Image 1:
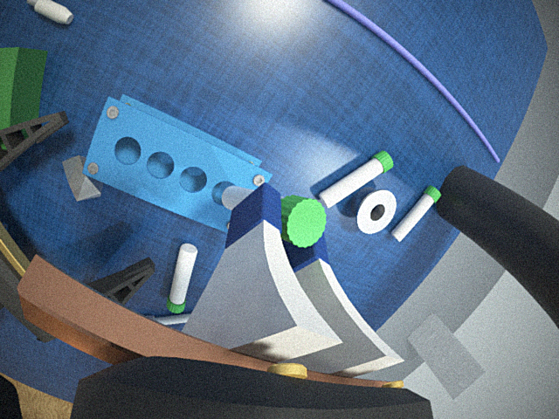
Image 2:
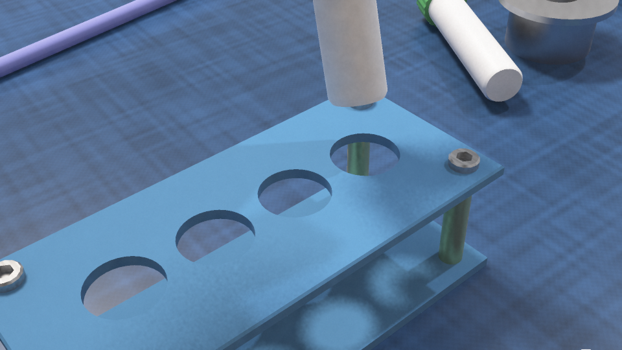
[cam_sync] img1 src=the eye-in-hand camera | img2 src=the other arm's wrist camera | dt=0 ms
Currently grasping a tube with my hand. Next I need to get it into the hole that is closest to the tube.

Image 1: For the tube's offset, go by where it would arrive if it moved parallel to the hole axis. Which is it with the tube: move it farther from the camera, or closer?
Move it farther from the camera, 1.8 mm.
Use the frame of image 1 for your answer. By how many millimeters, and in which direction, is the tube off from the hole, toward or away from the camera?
1.8 mm toward the camera
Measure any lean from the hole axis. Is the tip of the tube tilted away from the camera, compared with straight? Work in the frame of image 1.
Yes
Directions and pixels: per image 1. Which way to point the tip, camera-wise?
Toward the camera.
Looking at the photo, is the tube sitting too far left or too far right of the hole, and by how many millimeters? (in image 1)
Too far right, 3.0 mm
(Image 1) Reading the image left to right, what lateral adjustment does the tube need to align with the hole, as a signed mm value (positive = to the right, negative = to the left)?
-3.0 mm
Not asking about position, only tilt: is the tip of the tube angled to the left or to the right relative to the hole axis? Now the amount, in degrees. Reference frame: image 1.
Left, 18 deg
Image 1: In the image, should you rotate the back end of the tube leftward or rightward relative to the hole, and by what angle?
Leftward, 18°
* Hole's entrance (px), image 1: (224, 193)
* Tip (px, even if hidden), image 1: (232, 197)
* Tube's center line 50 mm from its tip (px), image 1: (296, 219)
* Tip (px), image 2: (358, 99)
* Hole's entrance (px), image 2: (364, 153)
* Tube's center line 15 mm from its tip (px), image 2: (347, 19)
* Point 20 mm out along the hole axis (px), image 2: (368, 63)
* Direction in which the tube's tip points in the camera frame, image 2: [0.16, 0.93, 0.32]
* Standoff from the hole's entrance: 10.5 mm
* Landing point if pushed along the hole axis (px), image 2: (357, 144)
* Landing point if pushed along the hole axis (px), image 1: (229, 188)
